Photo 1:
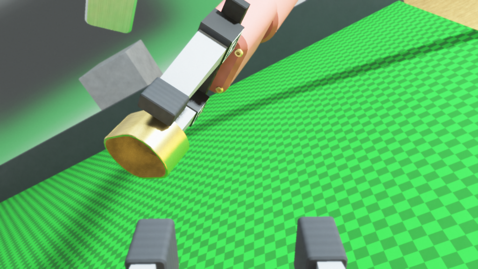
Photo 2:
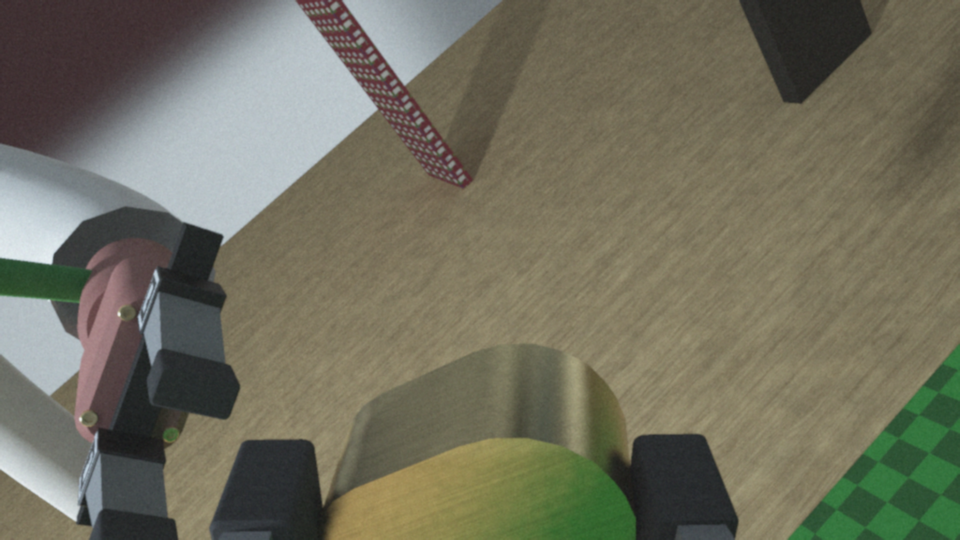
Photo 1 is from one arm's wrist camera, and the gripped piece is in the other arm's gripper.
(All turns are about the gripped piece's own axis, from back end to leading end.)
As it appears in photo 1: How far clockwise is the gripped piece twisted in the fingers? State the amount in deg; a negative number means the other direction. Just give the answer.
32
